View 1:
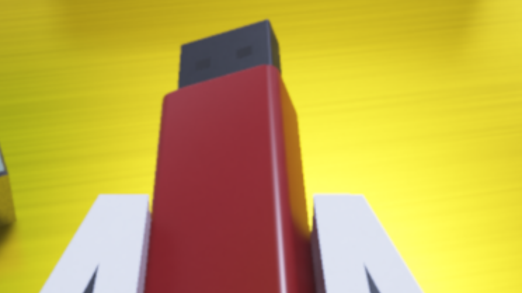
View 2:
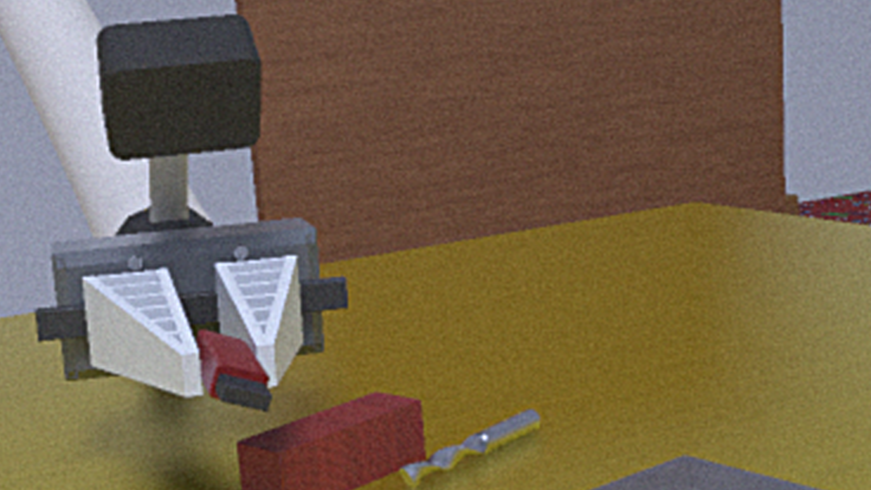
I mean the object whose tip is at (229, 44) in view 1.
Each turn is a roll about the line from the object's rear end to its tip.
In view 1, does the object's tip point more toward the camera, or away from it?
away
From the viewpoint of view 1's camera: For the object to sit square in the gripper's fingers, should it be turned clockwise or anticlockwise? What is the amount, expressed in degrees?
20° clockwise
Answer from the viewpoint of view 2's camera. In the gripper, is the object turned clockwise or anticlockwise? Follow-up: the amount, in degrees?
20° clockwise
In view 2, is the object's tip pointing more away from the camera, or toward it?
toward
